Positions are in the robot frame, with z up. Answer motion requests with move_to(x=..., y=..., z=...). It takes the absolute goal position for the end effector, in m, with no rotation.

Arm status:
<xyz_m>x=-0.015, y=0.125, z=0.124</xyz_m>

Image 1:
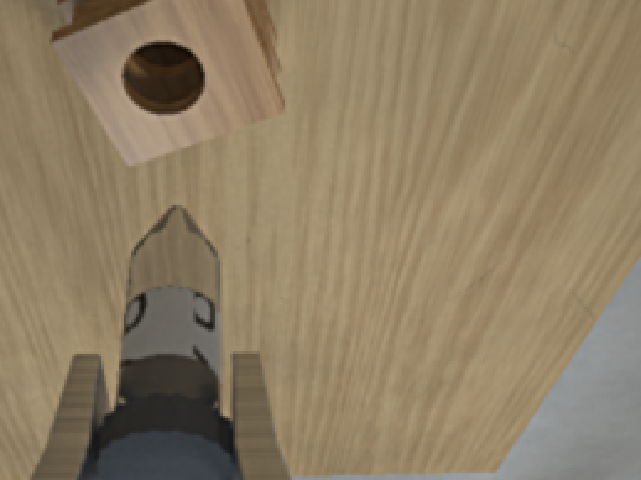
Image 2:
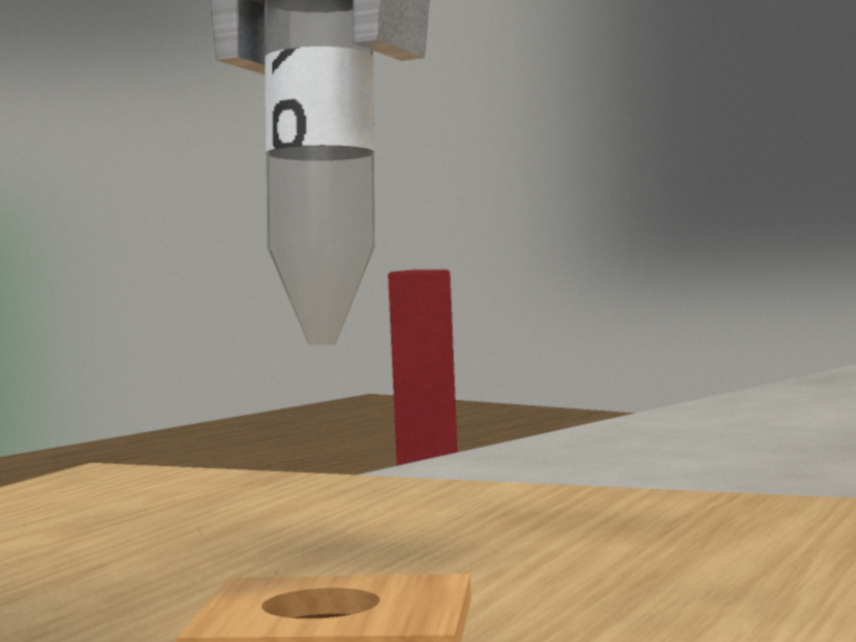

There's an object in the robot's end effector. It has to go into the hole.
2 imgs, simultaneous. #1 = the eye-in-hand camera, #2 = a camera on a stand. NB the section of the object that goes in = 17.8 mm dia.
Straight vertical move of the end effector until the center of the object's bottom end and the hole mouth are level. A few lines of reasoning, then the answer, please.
Now at x=-0.015, y=0.125, z=0.124
Move by x=0.000, y=0.000, z=-0.044
x: -0.015 + 0.000 = -0.015
y: 0.125 + 0.000 = 0.125
z: 0.124 - 0.044 = 0.080
=> move_to(x=-0.015, y=0.125, z=0.080)
